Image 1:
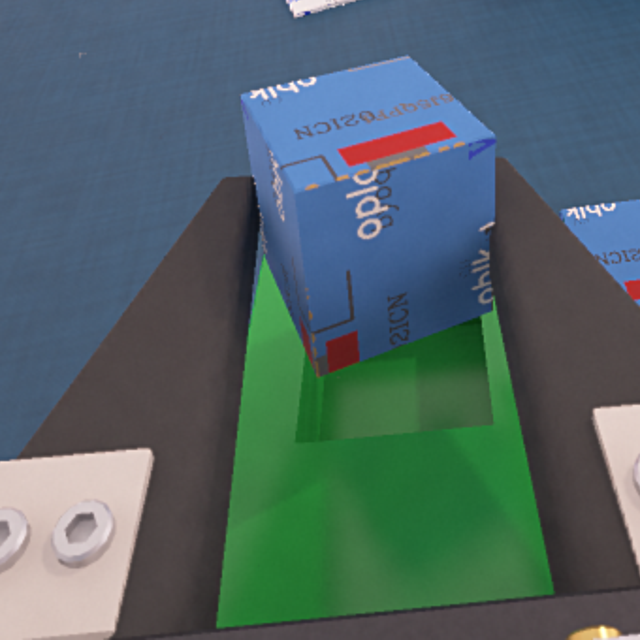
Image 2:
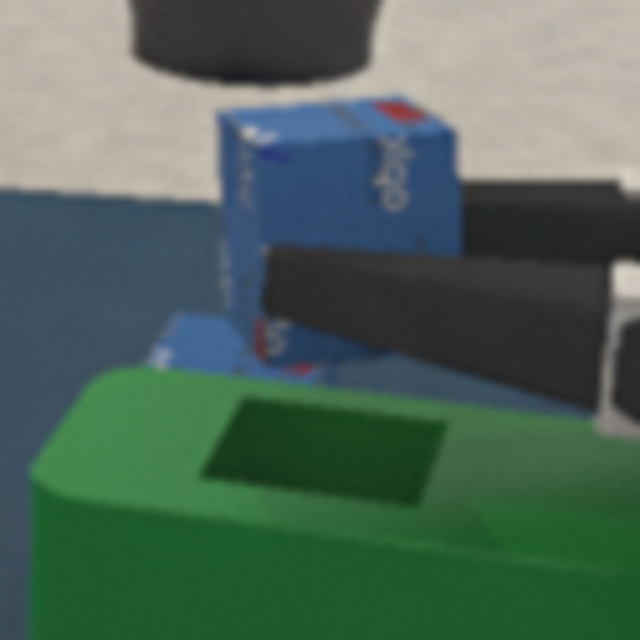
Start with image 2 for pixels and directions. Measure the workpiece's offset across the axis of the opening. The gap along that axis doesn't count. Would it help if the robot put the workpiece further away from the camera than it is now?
Yes
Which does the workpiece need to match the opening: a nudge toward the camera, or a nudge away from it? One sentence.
It needs a nudge away from the camera.
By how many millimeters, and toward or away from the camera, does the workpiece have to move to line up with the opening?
0.9 mm away from the camera.
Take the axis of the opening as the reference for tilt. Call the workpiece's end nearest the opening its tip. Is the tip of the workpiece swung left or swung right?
It's swung right.
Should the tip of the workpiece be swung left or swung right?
It should be swung left.
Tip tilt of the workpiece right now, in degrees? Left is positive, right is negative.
-5.1°
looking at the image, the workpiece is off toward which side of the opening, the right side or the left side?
the right side
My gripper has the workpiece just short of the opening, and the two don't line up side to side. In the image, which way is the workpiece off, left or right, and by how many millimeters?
Right, 1.3 mm
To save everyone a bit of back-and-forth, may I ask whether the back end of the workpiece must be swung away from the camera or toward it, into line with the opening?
Toward
